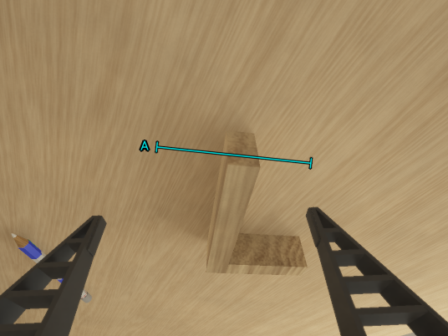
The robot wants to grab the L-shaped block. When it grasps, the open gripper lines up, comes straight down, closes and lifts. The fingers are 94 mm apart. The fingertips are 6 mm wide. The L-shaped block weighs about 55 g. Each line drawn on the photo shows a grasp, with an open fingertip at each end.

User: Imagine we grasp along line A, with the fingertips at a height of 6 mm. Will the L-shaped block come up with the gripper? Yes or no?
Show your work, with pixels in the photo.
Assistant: Open fingertips: (156, 146) and (310, 163)
Way in: clear.
The fingers overlap it by 23 mm from their tips.
Width at the pads: 16 mm
Once gripped, the pads press on it head-on.
Weight: about 55 g
Center of mass: (241, 230), 69 mm horizontally from the middle of where it's gripped
The pads can hold that.
Answer: Yes
